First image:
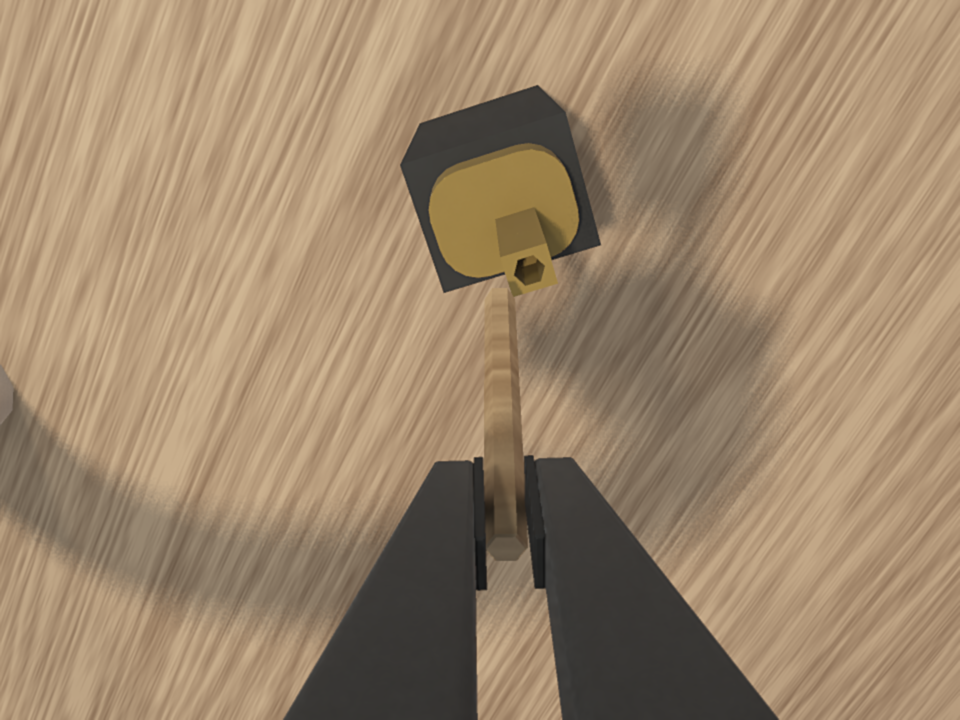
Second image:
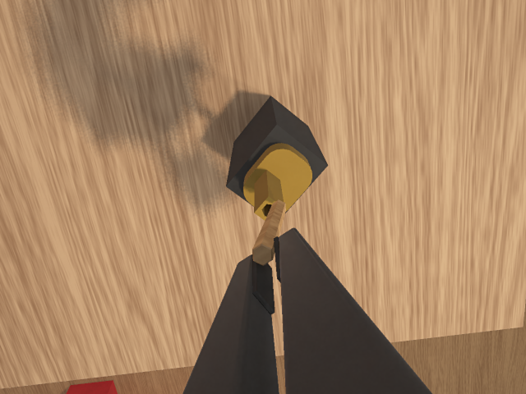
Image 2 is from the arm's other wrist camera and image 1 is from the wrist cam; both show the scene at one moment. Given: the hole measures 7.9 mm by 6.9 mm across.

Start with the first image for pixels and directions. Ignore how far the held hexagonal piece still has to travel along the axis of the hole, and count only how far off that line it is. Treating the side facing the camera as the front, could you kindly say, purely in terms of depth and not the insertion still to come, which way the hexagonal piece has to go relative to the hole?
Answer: Toward the front

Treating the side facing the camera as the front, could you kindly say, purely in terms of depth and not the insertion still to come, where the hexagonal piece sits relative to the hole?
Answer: Behind it

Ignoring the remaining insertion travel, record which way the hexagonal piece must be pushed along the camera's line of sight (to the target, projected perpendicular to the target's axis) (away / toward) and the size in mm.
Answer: Toward, 2 mm

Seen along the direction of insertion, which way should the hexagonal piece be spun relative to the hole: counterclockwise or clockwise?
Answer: It should be spun counterclockwise.

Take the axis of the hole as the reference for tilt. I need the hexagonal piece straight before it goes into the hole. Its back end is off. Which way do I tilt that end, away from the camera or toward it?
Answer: Toward the camera.

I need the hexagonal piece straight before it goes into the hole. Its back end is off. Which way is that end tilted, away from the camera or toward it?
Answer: Away from the camera.

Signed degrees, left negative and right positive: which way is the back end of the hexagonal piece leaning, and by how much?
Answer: -3°

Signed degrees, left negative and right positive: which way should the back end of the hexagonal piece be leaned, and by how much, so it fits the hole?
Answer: +3°

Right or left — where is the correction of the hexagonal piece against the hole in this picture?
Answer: Right

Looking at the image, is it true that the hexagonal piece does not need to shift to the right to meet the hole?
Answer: No
